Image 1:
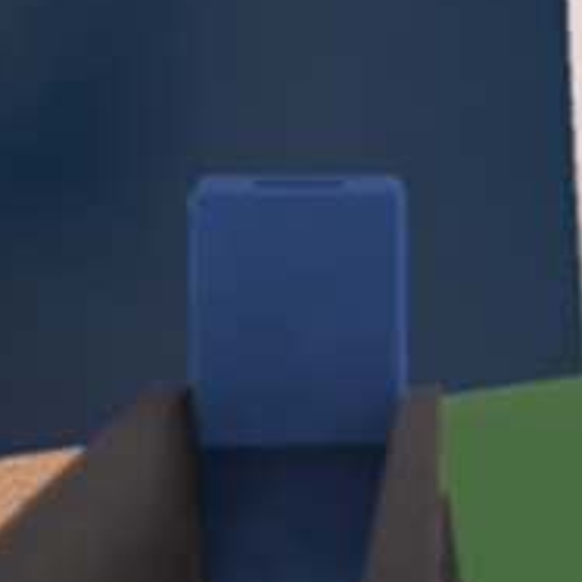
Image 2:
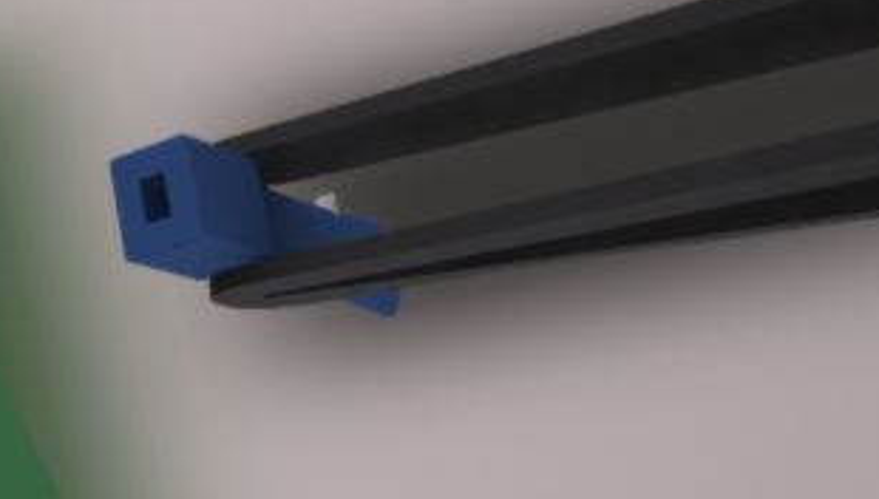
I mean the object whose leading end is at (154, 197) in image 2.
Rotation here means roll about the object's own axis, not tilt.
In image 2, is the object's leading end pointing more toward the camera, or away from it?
Toward
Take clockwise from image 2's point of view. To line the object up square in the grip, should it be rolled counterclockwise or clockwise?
Clockwise
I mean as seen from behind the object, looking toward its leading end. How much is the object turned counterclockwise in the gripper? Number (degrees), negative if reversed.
-4
